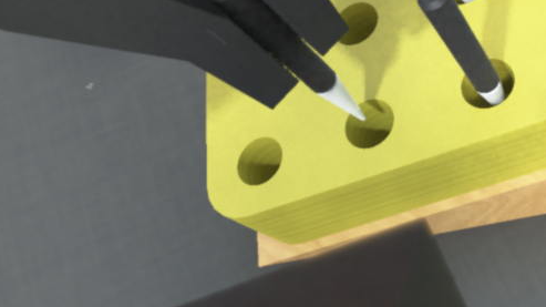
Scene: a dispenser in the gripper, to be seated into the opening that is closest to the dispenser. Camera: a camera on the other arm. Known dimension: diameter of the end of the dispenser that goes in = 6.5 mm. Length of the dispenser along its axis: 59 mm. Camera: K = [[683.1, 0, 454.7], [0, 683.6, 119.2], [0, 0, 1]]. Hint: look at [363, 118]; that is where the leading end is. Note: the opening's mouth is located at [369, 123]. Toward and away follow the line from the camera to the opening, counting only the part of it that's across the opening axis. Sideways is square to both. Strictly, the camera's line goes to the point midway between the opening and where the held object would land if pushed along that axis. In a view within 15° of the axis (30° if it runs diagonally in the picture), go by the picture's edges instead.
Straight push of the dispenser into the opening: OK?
Yes. It's lined up and straight, so slide it straight in.
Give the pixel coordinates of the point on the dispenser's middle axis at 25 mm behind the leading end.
[314, 72]
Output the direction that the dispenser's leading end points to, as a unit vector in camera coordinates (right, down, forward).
[0.33, 0.41, 0.85]
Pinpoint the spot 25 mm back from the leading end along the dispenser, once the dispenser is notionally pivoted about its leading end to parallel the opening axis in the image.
[314, 72]
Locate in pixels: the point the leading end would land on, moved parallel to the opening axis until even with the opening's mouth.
[366, 120]
